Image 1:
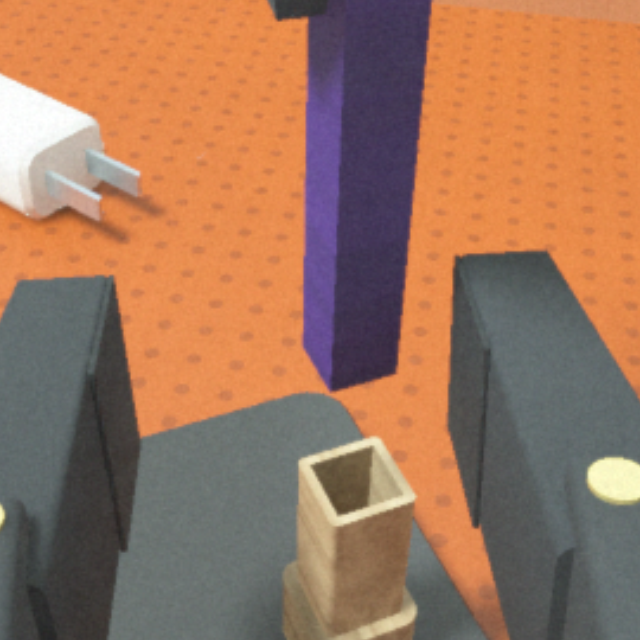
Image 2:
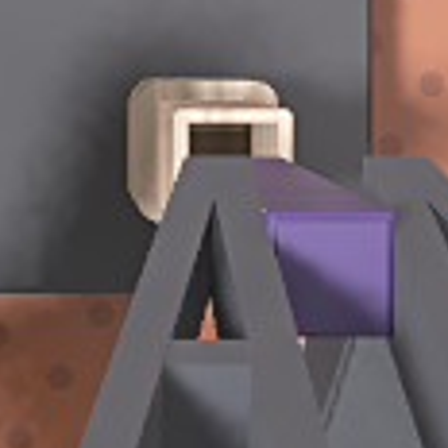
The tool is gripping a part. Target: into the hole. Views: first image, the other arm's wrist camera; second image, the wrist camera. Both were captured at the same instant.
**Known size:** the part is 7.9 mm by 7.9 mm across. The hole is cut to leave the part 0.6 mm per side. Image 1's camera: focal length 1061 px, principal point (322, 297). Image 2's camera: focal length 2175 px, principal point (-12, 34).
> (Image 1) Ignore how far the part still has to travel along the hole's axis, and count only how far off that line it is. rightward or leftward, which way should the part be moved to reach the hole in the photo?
rightward
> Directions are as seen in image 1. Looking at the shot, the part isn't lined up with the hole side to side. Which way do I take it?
Right
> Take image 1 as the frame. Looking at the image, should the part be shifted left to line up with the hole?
No
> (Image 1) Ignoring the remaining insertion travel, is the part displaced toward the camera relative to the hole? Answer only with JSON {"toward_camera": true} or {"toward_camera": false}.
{"toward_camera": true}
